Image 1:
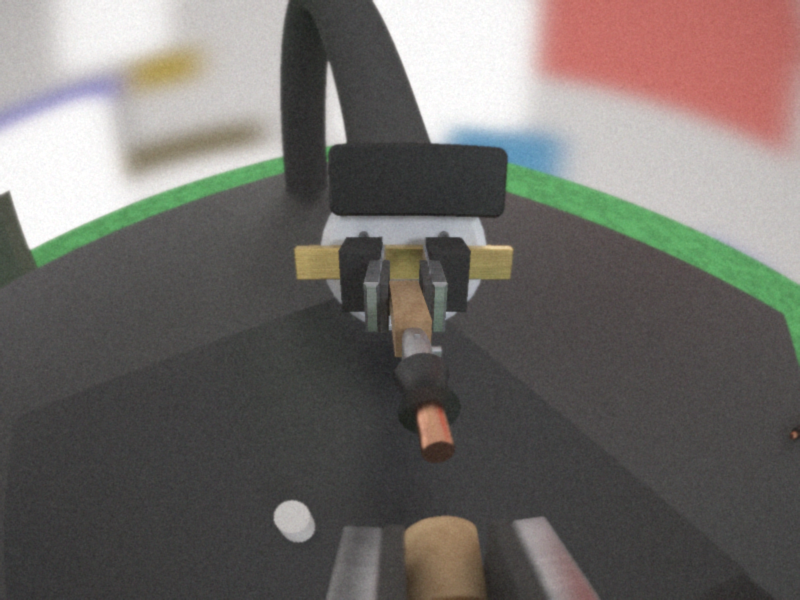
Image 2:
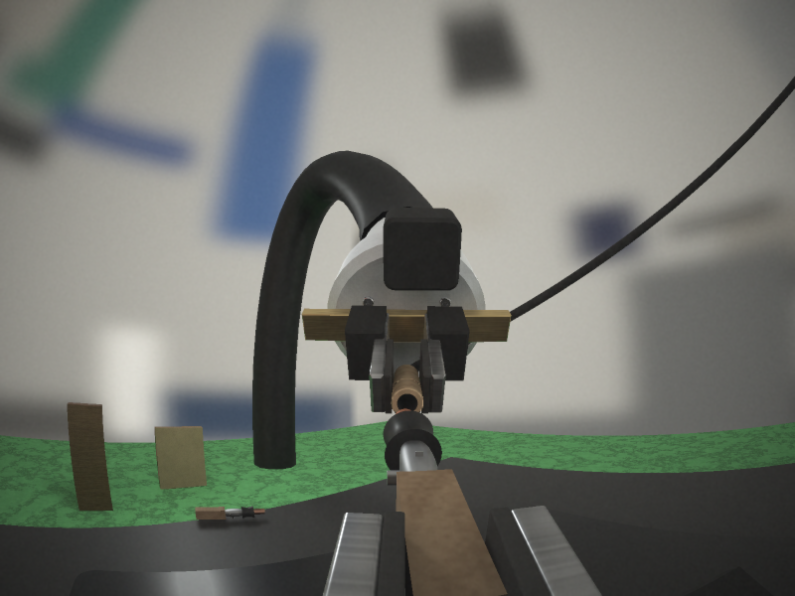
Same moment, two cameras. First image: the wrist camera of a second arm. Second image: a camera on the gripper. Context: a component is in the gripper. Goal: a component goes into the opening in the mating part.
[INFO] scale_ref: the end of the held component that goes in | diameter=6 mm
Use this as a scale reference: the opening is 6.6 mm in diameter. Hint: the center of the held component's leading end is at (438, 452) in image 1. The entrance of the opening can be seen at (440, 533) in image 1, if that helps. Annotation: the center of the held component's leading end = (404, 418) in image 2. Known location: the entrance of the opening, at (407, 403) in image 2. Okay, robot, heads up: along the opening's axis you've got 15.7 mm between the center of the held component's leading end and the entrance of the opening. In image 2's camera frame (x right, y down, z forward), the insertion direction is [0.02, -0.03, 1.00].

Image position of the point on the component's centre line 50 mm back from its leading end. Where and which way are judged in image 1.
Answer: (409, 321)
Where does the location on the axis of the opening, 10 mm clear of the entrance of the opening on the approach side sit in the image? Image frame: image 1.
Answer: (435, 481)
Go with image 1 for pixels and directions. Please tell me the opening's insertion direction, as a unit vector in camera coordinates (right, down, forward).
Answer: [0.00, 0.40, -0.92]
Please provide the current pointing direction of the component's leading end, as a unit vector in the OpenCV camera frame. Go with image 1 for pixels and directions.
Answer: [0.08, 0.40, -0.91]
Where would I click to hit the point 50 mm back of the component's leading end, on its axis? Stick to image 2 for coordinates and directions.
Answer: (432, 531)
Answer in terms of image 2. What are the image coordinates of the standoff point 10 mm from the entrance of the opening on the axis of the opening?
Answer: (407, 414)
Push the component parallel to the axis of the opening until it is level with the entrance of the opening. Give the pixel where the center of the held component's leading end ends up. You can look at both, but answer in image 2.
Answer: (404, 401)
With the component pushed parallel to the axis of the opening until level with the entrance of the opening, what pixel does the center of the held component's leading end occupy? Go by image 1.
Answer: (446, 530)
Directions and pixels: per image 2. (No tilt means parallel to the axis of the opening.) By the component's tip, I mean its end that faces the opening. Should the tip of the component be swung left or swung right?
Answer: It should be swung right.
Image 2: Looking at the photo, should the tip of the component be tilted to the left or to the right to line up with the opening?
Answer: To the right.
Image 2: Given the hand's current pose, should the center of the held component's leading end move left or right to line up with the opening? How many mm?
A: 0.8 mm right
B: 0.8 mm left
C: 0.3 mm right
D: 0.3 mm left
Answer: A
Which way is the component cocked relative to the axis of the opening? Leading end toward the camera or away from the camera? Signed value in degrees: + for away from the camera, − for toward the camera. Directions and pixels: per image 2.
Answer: -0.2
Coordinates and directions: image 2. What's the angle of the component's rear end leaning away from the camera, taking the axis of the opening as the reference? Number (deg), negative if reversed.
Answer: 0.2
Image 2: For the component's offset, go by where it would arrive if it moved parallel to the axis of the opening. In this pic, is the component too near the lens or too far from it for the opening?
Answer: Too near
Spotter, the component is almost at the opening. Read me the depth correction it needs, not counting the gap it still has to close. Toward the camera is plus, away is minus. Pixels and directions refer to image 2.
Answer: -0.8 mm
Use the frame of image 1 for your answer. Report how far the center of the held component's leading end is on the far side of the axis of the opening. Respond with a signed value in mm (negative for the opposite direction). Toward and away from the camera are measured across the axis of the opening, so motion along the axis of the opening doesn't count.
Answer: -0.7
